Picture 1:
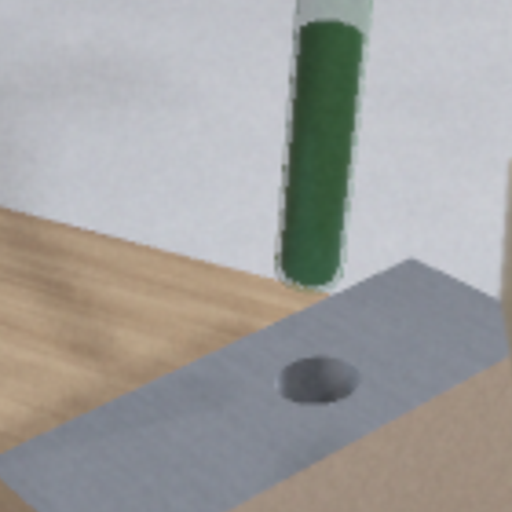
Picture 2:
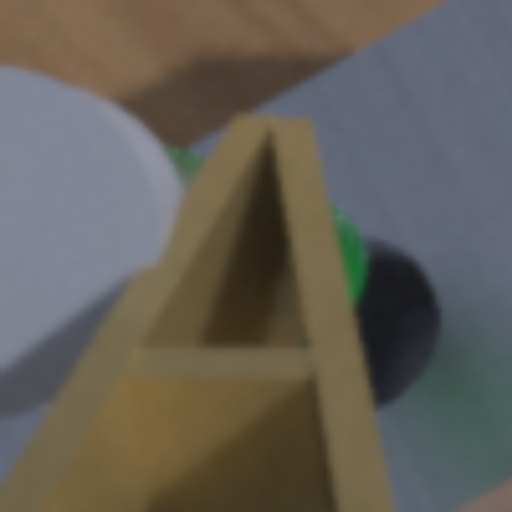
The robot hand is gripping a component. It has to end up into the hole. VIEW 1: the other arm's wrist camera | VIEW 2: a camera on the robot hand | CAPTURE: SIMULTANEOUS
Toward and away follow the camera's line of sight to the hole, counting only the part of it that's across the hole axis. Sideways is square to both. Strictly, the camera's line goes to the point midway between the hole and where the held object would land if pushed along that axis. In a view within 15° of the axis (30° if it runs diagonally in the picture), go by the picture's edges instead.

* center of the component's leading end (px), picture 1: (308, 274)
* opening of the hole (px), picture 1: (317, 380)
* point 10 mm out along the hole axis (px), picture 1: (312, 319)
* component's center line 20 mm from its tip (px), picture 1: (319, 154)
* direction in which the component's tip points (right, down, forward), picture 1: [-0.06, 0.86, 0.51]
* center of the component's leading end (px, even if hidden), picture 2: (288, 266)
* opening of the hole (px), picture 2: (350, 324)
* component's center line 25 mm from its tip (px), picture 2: (215, 260)
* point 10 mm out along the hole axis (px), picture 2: (313, 302)
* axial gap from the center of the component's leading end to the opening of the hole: 16.5 mm
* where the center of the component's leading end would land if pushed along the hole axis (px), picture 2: (351, 306)
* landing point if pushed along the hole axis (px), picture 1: (316, 375)
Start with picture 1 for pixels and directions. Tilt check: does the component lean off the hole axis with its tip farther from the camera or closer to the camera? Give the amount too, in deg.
8 degrees farther
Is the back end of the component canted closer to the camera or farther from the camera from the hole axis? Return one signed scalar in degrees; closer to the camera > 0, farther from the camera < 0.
8
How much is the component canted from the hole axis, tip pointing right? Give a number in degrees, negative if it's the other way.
-8
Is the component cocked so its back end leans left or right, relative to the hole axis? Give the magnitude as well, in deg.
8 degrees right
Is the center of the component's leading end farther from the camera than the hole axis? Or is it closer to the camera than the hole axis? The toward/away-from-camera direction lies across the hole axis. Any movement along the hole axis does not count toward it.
farther
